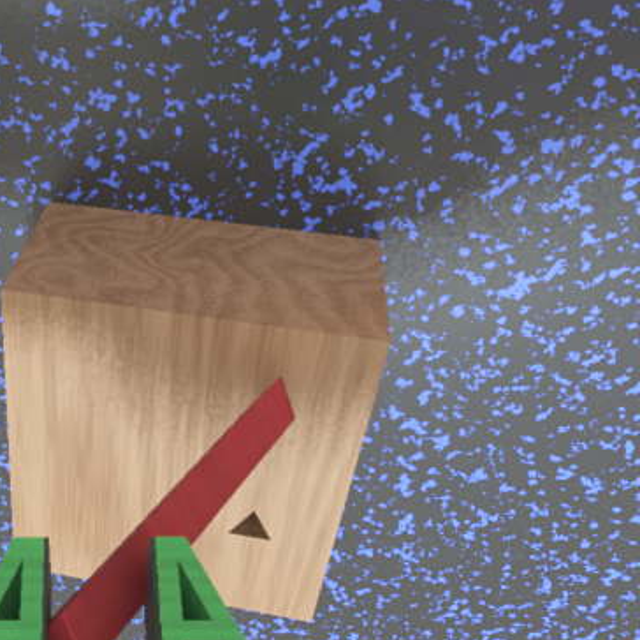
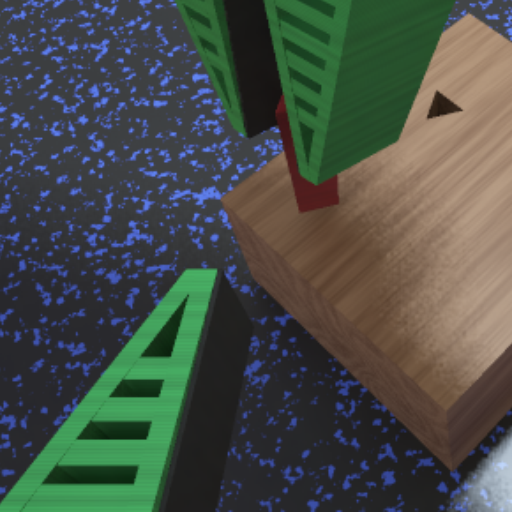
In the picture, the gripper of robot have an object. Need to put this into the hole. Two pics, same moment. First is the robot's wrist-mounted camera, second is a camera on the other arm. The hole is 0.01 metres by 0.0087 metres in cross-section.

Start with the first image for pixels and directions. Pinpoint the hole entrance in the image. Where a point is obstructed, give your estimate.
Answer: (250, 528)

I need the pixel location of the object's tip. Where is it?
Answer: (276, 398)

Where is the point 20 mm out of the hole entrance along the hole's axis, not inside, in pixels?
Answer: (244, 599)

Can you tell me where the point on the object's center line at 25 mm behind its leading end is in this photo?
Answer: (224, 456)

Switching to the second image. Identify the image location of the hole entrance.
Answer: (442, 106)

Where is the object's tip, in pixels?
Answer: (317, 198)

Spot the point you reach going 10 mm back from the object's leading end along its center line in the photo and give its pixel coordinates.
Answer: (315, 188)

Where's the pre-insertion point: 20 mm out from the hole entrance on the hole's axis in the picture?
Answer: (438, 54)

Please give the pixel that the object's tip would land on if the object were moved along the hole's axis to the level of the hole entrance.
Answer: (319, 205)

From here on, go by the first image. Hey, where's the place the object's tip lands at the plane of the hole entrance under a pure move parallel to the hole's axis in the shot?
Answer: (277, 388)

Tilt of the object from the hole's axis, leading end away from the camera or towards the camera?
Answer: Away

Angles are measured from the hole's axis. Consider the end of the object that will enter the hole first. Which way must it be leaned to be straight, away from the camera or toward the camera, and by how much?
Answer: Toward the camera, 11°

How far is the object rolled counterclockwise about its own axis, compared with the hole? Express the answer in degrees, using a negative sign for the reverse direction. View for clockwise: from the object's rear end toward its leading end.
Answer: 0

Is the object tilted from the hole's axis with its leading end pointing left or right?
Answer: Right

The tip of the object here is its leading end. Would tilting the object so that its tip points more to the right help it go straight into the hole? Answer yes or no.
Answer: no

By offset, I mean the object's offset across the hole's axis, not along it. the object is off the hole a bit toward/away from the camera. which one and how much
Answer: toward, 40.7 mm
